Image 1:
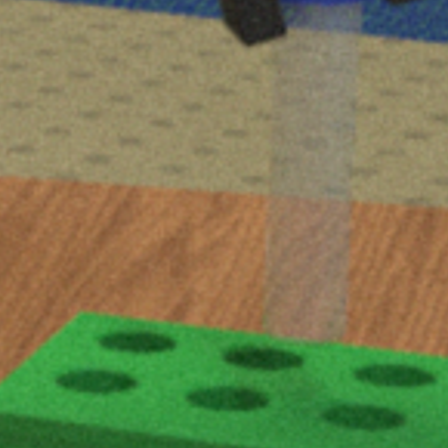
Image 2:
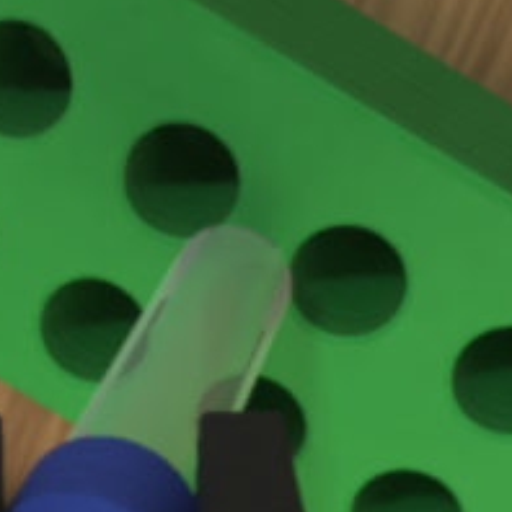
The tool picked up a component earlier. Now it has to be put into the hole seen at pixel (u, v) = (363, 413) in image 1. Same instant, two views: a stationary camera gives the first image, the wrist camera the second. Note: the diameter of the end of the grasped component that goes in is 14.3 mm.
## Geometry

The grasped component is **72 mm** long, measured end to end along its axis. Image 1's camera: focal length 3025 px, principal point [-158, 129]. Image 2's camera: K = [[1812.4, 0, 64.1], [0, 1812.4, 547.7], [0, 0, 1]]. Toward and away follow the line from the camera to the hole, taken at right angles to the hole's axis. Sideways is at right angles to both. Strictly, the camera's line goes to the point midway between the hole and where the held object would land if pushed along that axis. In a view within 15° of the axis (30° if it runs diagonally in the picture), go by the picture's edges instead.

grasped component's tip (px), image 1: [303, 334]
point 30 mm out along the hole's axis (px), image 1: [371, 248]
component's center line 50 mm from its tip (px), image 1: [315, 55]
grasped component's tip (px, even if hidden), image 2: [233, 279]
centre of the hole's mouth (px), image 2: [179, 183]
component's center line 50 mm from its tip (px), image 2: [136, 467]
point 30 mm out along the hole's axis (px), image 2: [122, 269]
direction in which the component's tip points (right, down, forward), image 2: [0.26, -0.49, 0.83]
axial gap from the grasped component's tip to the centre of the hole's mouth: 12.4 mm
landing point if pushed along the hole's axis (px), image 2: [251, 243]
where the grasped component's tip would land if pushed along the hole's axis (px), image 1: [301, 401]
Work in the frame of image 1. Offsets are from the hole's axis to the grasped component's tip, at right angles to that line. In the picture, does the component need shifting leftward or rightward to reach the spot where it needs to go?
It needs shifting rightward.
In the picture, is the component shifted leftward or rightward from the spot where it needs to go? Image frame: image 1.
It's shifted leftward.
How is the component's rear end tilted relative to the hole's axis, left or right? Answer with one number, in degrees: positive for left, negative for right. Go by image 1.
0
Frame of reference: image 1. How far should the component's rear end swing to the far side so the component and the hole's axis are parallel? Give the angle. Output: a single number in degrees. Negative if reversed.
0
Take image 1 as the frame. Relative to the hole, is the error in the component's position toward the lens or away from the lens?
Away from the lens
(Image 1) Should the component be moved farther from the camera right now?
No
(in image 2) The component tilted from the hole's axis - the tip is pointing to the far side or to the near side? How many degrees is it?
0°
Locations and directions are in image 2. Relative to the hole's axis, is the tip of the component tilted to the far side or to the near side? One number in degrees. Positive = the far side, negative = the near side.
0
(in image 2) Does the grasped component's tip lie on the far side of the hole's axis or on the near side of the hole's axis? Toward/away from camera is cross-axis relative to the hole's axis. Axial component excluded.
far side
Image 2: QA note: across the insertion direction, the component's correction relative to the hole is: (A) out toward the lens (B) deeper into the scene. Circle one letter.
A
